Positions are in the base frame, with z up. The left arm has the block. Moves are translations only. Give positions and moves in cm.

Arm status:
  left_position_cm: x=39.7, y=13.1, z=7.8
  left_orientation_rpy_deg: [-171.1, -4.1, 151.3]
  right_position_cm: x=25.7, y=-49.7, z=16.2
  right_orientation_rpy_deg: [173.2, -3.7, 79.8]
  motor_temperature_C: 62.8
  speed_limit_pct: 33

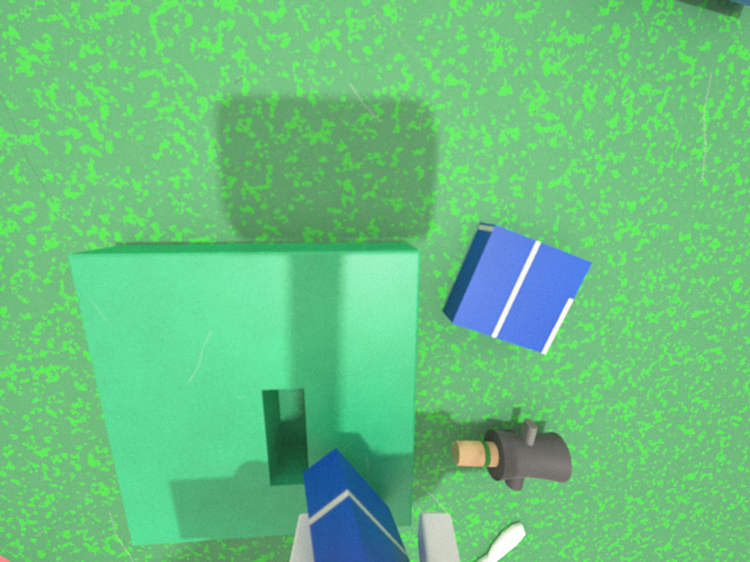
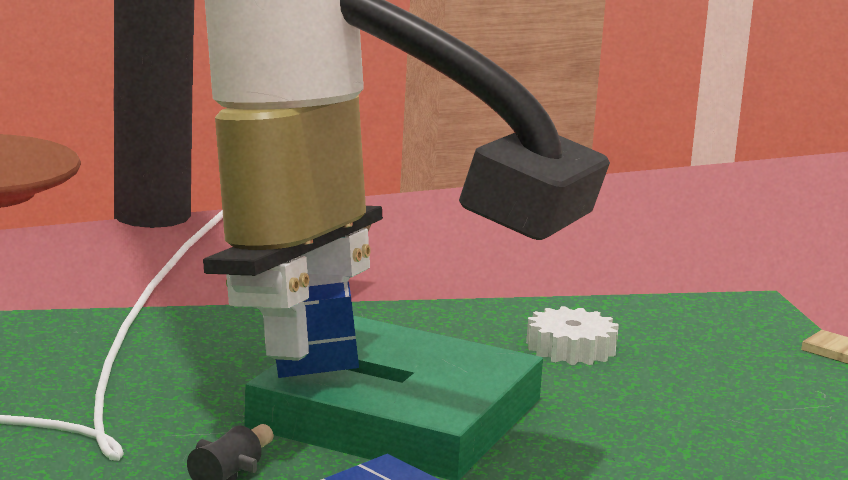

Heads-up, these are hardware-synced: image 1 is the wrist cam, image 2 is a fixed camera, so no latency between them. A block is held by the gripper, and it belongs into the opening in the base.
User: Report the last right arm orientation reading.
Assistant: [173.2, -3.7, 79.8]
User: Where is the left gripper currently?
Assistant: x=39.7, y=13.1, z=7.8
